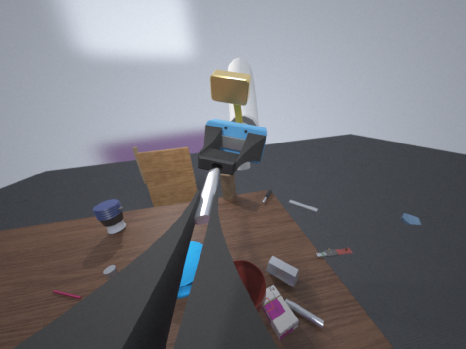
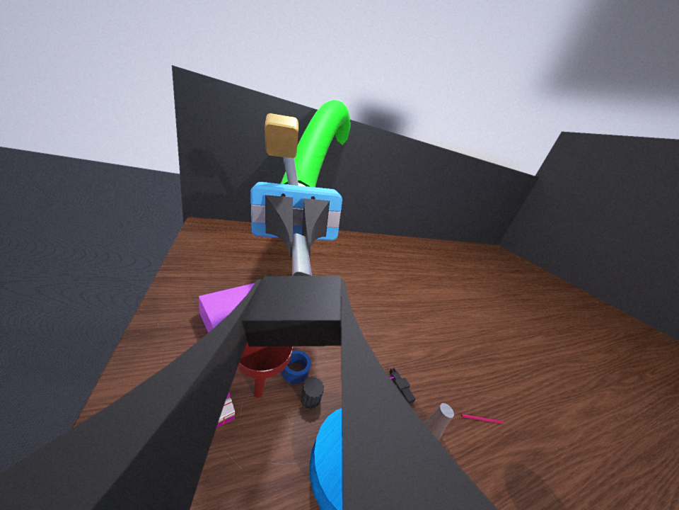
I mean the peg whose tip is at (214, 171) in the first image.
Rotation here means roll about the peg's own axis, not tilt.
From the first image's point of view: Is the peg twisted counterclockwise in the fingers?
yes

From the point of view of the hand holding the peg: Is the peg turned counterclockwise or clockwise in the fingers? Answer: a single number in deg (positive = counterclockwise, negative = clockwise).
+19

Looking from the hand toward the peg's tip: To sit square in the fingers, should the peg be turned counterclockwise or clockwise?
clockwise
